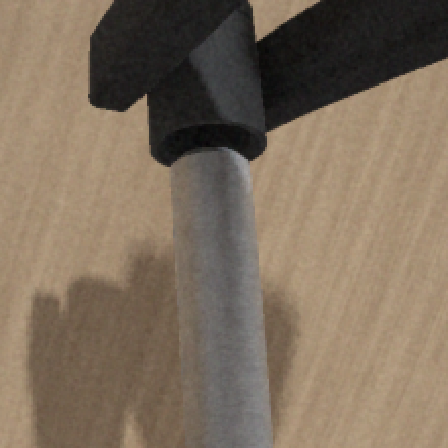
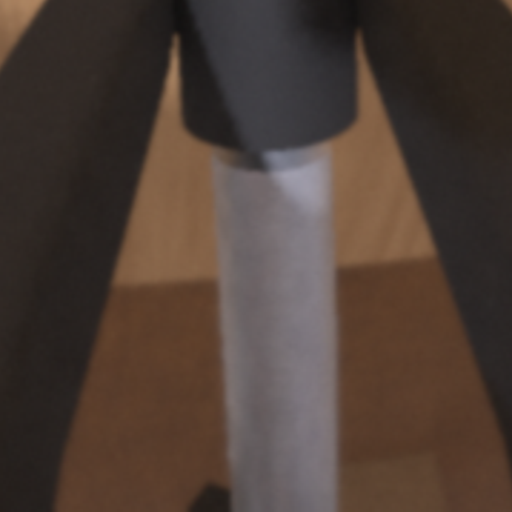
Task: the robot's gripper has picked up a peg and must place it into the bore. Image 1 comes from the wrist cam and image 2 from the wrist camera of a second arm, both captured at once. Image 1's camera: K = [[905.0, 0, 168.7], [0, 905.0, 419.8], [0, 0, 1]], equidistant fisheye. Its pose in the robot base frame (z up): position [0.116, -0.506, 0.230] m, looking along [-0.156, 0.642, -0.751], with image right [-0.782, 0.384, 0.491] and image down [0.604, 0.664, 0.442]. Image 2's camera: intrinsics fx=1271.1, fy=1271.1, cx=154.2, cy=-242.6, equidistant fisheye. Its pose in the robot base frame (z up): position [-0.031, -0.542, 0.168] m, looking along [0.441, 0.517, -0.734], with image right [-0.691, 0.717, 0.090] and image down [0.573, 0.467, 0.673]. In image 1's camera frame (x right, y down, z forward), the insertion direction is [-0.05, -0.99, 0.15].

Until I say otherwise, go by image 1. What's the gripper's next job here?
It's lined up and straight, so guide it straight in.
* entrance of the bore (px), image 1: (208, 147)
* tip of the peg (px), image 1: (209, 159)
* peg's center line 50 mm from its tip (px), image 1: (227, 419)
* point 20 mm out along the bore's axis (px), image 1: (215, 244)
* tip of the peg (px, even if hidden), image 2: (270, 131)
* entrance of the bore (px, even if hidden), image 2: (270, 114)
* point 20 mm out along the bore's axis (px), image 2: (275, 250)
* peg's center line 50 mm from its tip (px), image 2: (282, 440)
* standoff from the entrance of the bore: 2 mm
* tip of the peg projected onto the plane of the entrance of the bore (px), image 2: (270, 114)
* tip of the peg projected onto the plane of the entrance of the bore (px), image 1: (208, 147)
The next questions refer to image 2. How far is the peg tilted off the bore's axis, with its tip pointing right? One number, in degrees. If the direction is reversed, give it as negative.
0
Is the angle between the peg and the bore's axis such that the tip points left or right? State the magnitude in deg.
0°
